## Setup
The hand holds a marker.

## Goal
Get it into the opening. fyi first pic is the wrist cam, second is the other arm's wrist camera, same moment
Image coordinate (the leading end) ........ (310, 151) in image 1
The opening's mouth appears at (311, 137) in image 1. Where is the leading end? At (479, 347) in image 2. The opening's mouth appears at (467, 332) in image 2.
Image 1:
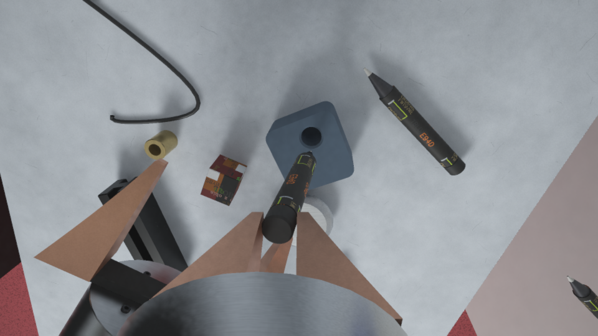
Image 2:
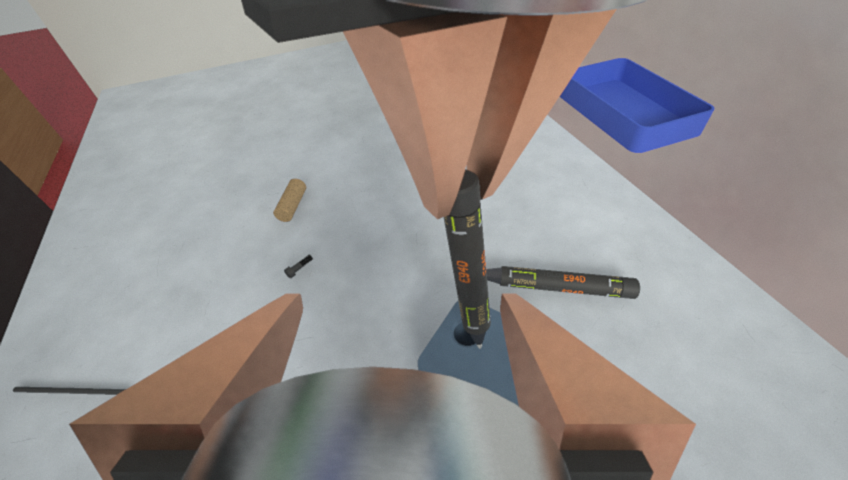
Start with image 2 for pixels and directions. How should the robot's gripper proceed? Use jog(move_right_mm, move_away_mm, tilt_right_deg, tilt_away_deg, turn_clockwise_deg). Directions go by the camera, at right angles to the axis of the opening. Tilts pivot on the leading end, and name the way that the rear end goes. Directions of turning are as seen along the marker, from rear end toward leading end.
jog(-8.4, 9.2, 7, -2, 0)
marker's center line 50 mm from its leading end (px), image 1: (301, 173)
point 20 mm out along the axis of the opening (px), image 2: (468, 315)
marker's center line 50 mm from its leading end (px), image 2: (473, 298)
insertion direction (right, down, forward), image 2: [0.05, 0.67, 0.74]
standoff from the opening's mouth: 0.2 mm
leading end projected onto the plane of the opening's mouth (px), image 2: (479, 347)
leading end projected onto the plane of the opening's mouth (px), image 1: (310, 151)
